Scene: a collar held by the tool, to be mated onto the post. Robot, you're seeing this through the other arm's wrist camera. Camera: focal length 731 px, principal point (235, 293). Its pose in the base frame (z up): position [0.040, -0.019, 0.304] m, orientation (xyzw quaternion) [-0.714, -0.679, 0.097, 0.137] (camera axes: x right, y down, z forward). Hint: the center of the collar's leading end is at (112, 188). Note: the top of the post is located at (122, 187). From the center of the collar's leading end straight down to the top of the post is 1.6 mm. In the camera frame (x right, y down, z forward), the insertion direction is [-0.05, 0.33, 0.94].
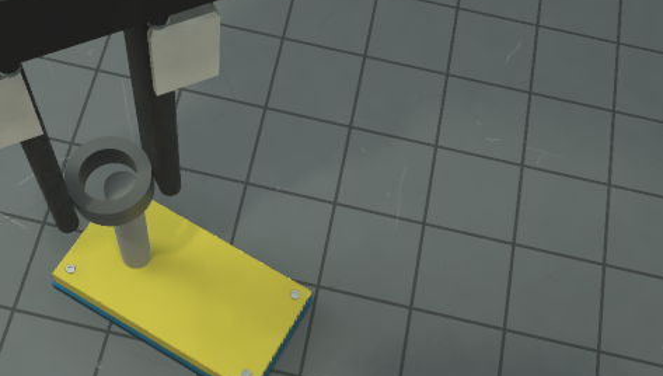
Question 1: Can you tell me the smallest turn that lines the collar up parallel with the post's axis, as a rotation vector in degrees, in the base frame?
[-3, 0, 0]

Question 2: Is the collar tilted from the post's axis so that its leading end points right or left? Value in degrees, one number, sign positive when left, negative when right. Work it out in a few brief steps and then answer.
Leading end at (112, 188)
10 mm back along its center line: (107, 174)
If it were straight, that would be at (109, 174)
The difference has a component of 1.6 px left
At about 3.09 px/mm, that's 1.6 / 3.09 = 0.5 mm
Its top leans asin(0.5 / 10) = 3° that way, so its leading end points right
Answer: -3

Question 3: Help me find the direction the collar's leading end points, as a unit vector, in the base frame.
[0.00, 0.05, -1.00]

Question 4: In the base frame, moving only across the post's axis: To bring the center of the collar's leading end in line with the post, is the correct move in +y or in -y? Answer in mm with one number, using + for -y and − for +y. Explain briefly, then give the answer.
Move right ≈ 3.1 mm, along [-0.19, 0.98, 0.00]
Move away from the camera ≈ 0.6 mm, along [-0.98, -0.19, 0.00]
y: 3.1 × 0.98 + 0.6 × -0.19 = 2.9 mm
Answer: -2.9

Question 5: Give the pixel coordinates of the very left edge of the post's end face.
(104, 190)

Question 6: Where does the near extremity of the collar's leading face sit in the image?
(121, 225)

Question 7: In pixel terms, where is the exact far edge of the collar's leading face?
(104, 152)

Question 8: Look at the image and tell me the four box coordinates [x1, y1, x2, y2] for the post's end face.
[103, 170, 140, 203]

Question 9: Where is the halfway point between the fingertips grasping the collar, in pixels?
(111, 185)

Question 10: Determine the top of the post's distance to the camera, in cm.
25.6 cm

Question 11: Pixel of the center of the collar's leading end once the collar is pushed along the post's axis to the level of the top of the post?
(113, 190)

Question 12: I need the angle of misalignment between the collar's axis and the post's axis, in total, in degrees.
3 degrees

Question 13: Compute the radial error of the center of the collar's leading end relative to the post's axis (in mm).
3.2 mm
